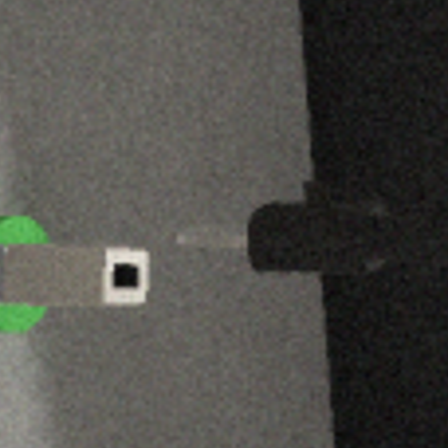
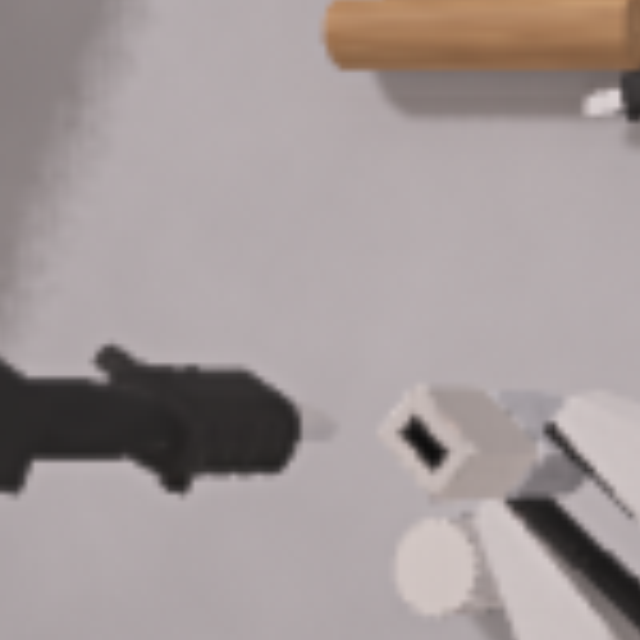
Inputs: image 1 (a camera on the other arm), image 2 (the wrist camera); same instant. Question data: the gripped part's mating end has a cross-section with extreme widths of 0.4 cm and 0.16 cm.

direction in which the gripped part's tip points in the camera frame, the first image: [-0.98, -0.01, 0.21]

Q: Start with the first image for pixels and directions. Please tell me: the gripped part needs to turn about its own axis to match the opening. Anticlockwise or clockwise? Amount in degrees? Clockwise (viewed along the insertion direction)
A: Unclear from this view: probably between 38.0° clockwise and 4.0° clockwise. A closer look or another angle would help.
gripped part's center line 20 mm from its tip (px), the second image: (154, 420)
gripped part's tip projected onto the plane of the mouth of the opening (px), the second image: (343, 422)
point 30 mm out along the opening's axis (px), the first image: (421, 280)
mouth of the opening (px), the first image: (126, 276)
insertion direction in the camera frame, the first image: [-0.98, -0.01, 0.20]
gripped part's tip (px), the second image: (327, 422)

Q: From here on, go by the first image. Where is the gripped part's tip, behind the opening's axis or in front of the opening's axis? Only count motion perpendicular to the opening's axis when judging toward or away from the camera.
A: behind

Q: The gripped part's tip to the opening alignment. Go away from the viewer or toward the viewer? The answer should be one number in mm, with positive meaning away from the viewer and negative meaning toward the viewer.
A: -7.0
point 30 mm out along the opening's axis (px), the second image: (162, 444)
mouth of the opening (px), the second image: (424, 443)
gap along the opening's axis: 2.2 mm
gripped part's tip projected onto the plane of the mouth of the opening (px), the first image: (163, 235)
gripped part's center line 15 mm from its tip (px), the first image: (318, 237)
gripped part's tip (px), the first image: (183, 236)
